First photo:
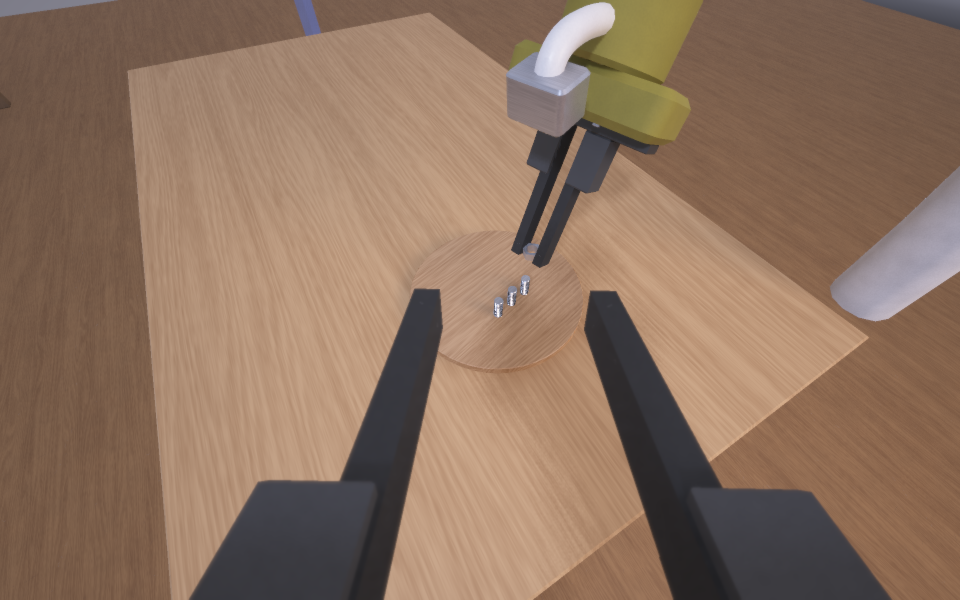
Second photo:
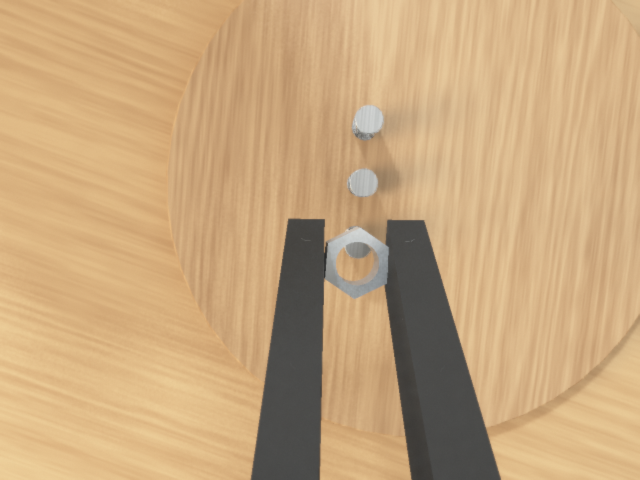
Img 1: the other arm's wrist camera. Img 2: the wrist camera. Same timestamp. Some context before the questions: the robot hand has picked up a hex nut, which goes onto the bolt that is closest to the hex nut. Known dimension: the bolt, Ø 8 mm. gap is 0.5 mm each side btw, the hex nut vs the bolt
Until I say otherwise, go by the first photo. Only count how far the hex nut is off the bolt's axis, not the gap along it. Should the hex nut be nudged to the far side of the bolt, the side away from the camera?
Yes

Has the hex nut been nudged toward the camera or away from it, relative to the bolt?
Toward it

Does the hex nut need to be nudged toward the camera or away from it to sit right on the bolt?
Away from it

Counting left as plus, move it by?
2.5 mm

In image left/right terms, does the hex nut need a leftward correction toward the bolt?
Yes

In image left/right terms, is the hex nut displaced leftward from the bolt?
No

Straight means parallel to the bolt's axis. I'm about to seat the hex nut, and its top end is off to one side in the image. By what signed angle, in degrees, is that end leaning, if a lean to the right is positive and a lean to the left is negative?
-4.9°

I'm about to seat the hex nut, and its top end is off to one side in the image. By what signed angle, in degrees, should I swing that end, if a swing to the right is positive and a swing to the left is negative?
4.9°

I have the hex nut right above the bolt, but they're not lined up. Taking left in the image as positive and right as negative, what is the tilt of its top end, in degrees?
4.9°
